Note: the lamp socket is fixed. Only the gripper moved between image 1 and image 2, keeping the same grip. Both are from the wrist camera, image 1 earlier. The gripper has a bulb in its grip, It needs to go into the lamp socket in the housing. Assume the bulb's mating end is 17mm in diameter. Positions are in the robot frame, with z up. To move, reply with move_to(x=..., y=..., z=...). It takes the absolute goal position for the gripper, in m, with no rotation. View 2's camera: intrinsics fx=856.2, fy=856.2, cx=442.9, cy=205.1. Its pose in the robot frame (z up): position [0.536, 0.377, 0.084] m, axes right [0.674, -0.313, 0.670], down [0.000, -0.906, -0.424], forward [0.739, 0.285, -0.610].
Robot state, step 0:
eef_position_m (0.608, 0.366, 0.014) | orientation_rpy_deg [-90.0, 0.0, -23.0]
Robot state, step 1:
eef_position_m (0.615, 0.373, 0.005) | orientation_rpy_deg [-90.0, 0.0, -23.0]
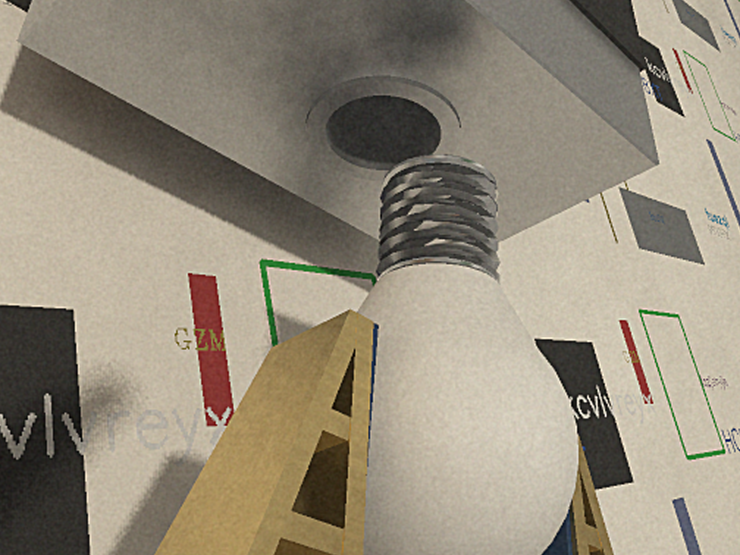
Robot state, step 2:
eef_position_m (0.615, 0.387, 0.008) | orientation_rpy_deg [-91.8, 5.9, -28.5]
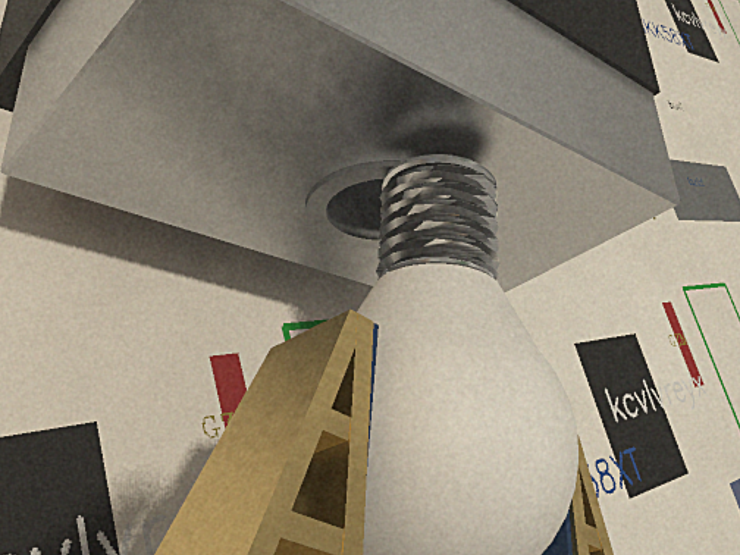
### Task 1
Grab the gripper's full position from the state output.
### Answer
(0.615, 0.387, 0.008)
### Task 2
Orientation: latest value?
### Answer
[-91.8, 5.9, -28.5]
